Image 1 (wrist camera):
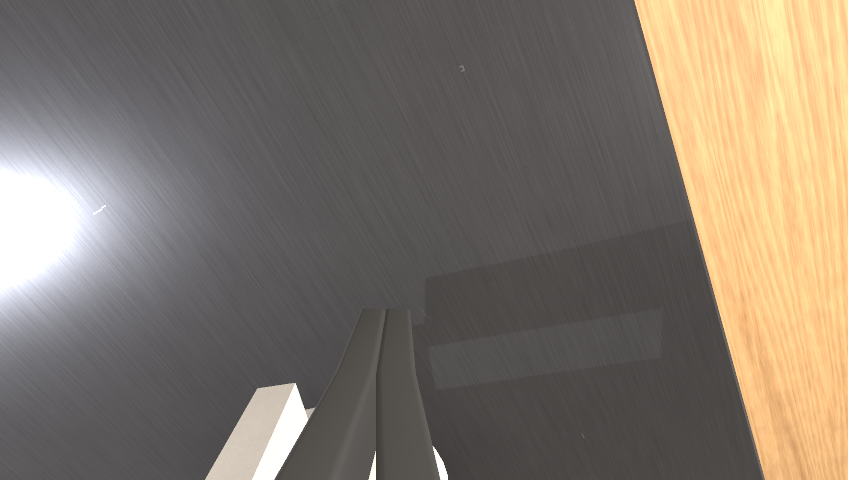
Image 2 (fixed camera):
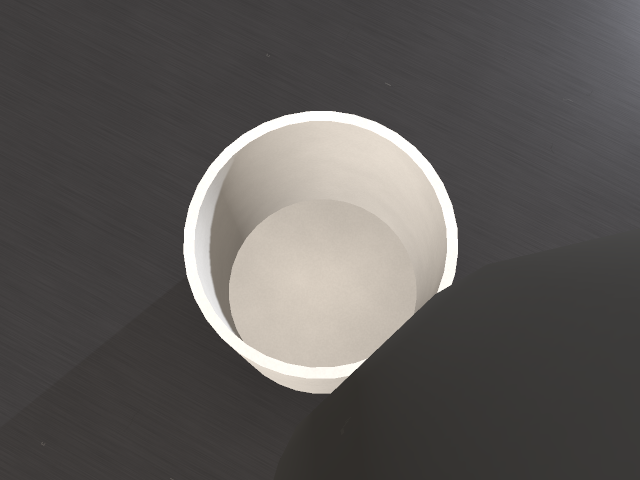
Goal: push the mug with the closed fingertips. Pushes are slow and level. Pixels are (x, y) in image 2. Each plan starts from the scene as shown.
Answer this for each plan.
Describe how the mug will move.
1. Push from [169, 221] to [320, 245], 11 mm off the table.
It slides, and turns clockwise by about 35° (seen from above).
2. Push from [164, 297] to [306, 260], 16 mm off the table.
It slides, and turns clockwise by about 25° (seen from above).
